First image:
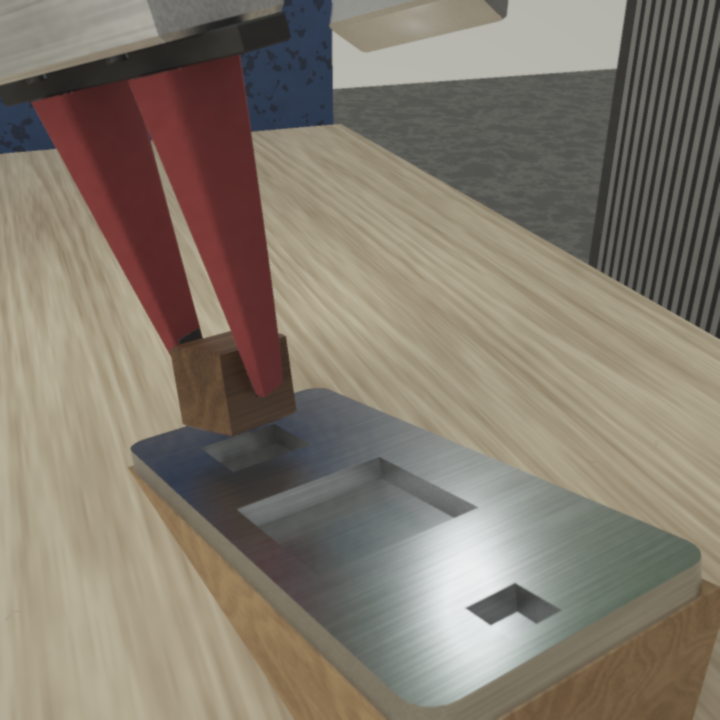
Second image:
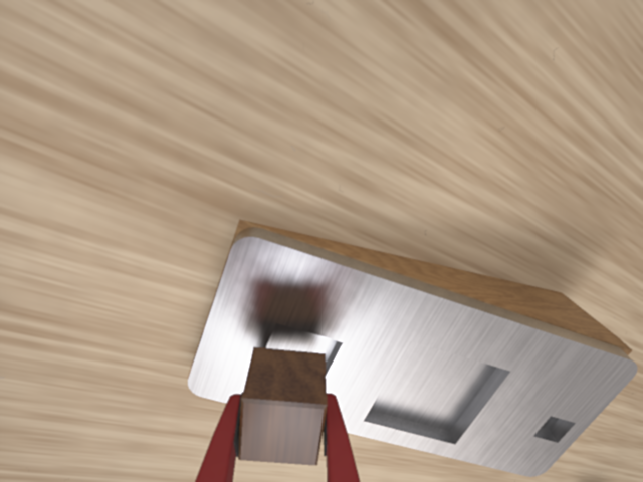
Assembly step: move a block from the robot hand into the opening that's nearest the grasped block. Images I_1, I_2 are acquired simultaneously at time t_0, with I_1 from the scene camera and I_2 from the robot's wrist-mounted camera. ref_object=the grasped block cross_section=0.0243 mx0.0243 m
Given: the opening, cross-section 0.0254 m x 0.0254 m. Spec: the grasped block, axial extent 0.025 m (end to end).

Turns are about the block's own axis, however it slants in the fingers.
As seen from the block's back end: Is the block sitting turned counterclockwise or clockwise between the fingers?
clockwise

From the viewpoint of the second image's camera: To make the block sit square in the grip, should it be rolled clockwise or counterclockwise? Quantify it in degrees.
5° counterclockwise
